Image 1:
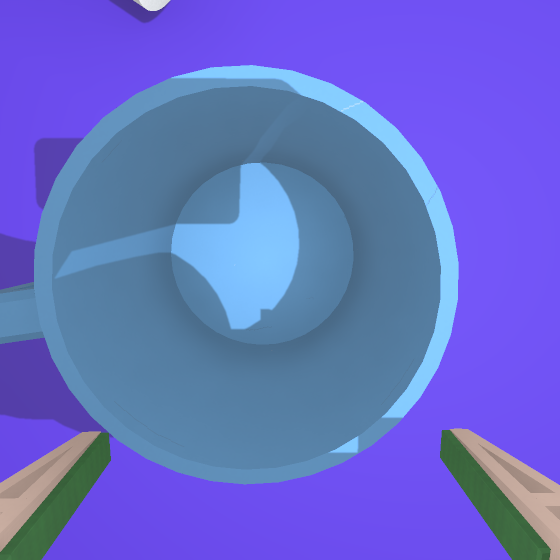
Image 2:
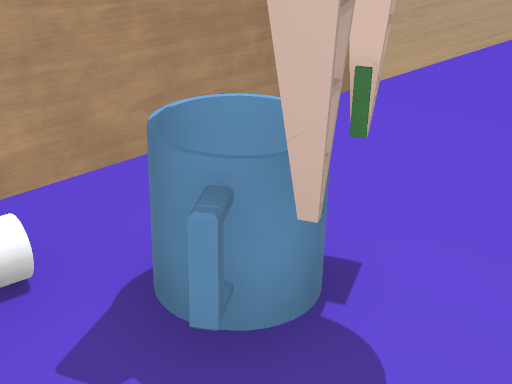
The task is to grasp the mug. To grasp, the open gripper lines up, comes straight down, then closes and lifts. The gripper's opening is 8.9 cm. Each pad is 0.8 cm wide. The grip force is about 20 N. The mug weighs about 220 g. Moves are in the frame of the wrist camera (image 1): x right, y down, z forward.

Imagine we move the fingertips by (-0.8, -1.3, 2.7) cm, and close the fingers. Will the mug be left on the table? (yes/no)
yes

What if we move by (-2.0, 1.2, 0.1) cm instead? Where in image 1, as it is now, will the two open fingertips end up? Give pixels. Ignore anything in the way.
(40, 486) and (366, 483)

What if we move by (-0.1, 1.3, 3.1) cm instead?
(150, 442) and (399, 440)

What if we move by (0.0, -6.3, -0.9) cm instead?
(92, 204) and (457, 203)

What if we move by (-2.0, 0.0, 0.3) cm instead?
(44, 440) and (364, 438)
